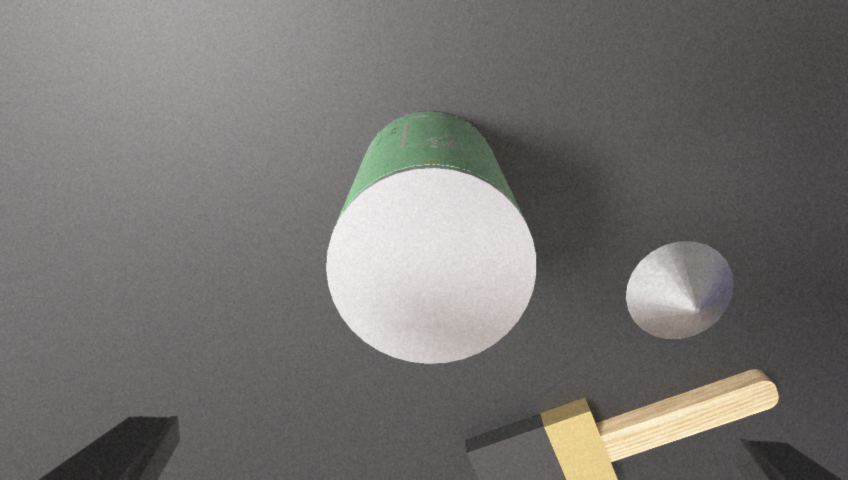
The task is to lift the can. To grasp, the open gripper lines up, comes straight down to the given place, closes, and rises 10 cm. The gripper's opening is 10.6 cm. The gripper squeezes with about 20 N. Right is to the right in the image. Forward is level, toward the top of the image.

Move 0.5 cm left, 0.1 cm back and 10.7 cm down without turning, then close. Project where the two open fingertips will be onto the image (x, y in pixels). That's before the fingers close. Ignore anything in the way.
(275, 243) and (582, 256)

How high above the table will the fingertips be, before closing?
10.1 cm

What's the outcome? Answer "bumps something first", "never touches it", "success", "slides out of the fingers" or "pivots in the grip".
success

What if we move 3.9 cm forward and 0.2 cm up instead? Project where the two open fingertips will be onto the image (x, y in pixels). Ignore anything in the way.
(146, 235) and (777, 263)

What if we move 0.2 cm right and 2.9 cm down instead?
(231, 353) and (688, 372)
